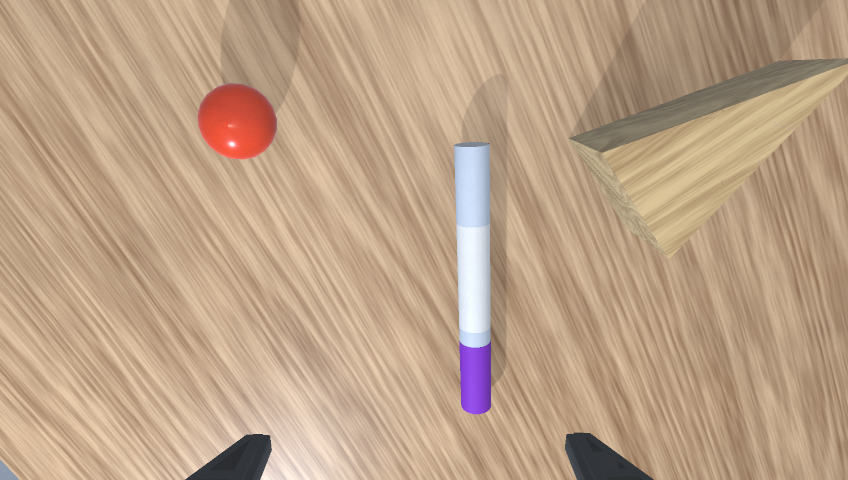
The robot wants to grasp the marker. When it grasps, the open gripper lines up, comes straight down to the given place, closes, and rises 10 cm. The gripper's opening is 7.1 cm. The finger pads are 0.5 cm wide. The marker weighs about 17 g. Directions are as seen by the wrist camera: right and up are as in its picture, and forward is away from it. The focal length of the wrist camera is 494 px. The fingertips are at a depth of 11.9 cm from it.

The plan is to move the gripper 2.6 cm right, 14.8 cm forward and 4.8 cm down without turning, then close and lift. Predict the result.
The fingers miss it, and close on air.
